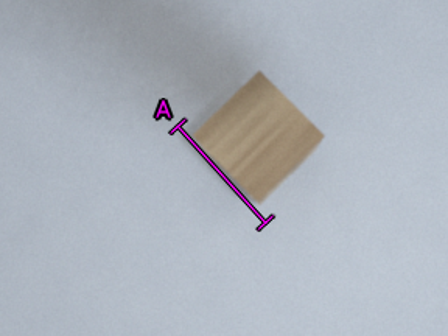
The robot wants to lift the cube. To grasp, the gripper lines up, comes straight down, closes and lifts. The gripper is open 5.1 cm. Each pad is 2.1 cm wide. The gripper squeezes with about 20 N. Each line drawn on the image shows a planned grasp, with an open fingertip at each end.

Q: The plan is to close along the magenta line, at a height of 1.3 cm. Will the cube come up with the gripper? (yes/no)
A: yes
